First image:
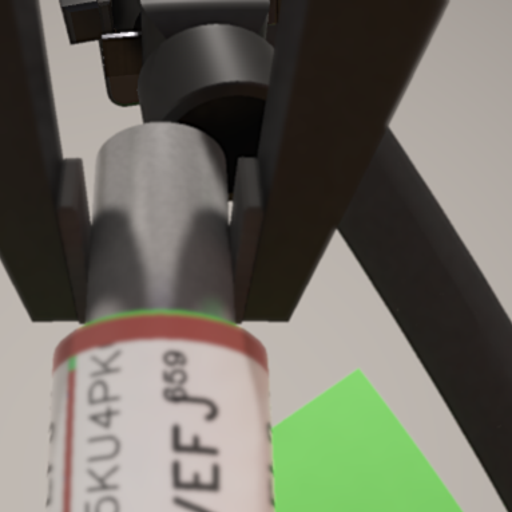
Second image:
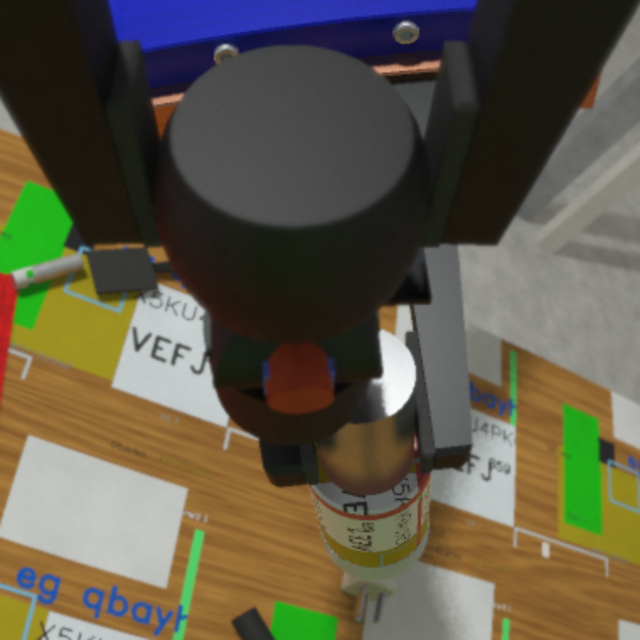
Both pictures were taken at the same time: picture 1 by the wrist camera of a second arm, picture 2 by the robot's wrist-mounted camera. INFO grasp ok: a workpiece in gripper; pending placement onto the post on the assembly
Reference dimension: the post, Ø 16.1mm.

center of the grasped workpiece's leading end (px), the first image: (230, 147)
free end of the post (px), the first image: (160, 166)
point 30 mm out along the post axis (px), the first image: (160, 24)
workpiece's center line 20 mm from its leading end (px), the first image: (205, 66)
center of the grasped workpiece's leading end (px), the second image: (291, 371)
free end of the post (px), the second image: (358, 373)
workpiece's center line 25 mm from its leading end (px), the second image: (291, 279)
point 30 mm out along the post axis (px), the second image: (342, 236)
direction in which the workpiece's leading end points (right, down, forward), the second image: [-0.01, 0.34, 0.94]
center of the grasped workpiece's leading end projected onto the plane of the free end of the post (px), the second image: (295, 387)
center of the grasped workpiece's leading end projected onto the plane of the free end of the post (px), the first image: (232, 173)
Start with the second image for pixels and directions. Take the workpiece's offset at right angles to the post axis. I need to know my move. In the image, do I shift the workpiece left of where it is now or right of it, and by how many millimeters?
Right of it, 9.1 mm
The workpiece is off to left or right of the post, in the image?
Left
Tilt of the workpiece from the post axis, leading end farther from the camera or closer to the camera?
farther
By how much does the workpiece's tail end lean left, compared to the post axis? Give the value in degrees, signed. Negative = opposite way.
-6
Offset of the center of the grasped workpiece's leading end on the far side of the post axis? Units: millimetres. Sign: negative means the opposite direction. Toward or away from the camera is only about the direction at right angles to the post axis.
-0.5
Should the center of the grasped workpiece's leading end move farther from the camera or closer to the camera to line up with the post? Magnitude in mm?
0.5 mm farther
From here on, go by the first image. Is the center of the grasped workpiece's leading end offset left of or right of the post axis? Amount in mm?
9.0 mm right
